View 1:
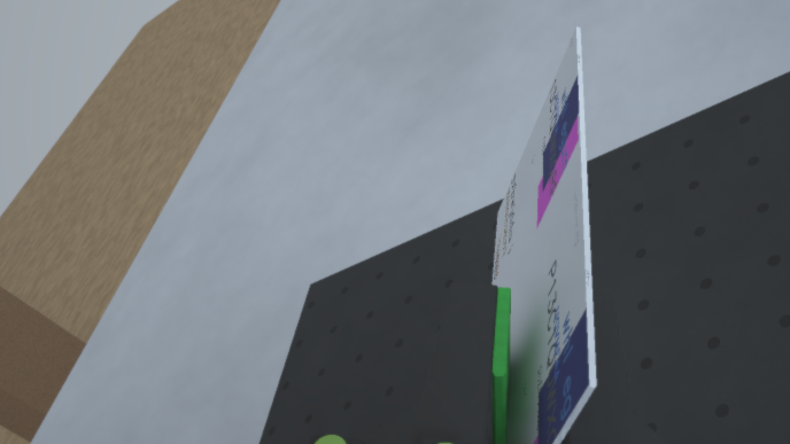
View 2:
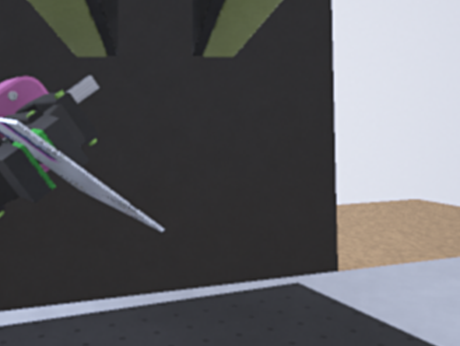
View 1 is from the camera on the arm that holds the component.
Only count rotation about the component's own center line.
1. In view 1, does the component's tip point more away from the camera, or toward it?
Away
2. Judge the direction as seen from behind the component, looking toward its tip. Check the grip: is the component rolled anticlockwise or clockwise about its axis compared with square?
Clockwise
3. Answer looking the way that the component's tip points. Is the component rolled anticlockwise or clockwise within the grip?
Clockwise
